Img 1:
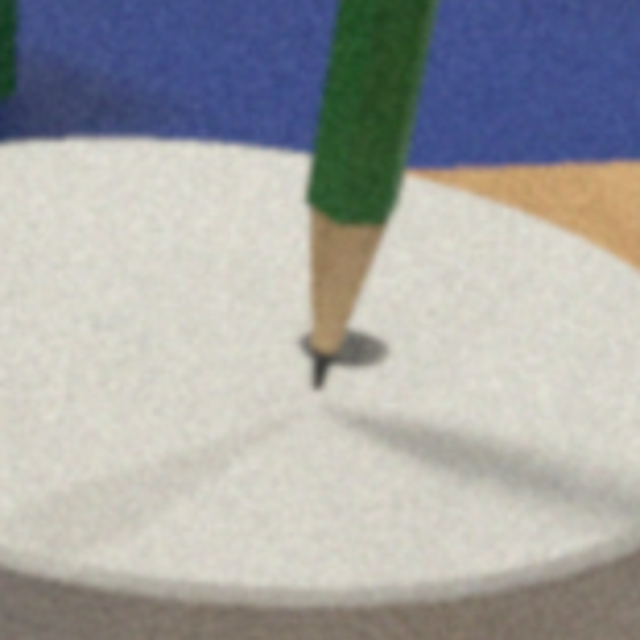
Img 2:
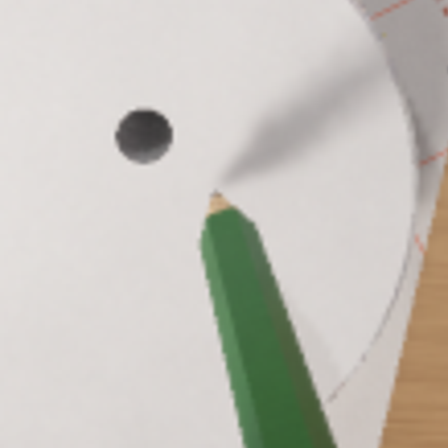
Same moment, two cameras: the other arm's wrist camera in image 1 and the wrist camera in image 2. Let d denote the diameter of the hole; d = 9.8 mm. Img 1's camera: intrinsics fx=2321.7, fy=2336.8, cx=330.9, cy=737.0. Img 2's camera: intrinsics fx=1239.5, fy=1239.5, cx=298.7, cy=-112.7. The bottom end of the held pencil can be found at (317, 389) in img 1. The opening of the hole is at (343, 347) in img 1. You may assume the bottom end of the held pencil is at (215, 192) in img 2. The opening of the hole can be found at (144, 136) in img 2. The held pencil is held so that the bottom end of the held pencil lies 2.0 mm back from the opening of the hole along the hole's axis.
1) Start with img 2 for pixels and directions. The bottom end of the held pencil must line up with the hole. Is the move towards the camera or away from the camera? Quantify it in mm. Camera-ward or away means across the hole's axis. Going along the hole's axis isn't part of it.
towards, 7 mm
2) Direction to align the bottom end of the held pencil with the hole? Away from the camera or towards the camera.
towards
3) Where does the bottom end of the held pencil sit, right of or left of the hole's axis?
right
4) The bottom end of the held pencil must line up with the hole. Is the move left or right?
left
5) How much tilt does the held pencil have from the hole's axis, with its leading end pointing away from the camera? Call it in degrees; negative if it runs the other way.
1
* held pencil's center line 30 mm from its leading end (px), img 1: (369, 108)
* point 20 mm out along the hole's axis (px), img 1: (365, 164)
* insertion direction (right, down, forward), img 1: [-0.11, 0.83, 0.55]
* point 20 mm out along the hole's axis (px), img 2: (134, 172)
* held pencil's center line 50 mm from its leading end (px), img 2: (250, 314)
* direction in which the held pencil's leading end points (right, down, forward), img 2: [-0.16, -0.08, 0.98]
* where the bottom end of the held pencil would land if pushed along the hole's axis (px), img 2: (215, 189)
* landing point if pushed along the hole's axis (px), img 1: (314, 407)
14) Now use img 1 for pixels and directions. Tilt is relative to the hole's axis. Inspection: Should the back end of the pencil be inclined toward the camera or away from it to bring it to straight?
The back end should be inclined 6° away from the camera.
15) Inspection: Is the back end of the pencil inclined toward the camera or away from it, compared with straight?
The back end is inclined 6° toward the camera.
